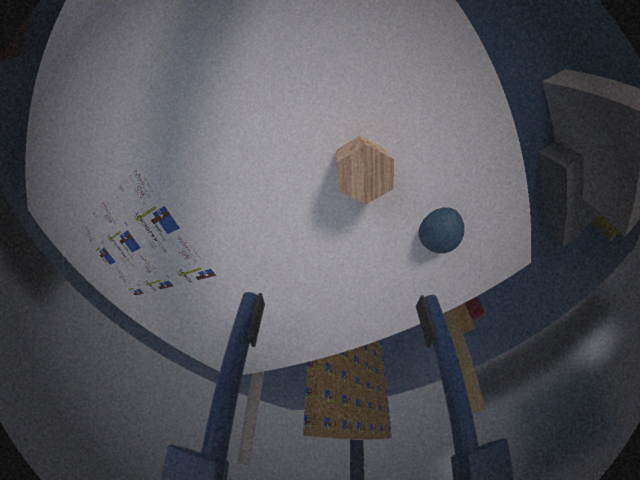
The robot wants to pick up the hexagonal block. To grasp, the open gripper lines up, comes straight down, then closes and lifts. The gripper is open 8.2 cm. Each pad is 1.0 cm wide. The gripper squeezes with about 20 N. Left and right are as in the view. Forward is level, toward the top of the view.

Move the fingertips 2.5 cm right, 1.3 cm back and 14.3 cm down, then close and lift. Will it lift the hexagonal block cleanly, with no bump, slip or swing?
No

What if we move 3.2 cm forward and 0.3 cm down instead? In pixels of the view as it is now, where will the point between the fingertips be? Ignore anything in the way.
[347, 250]

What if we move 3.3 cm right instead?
[405, 300]

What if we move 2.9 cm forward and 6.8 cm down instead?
[340, 191]

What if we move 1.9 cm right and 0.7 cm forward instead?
[381, 293]
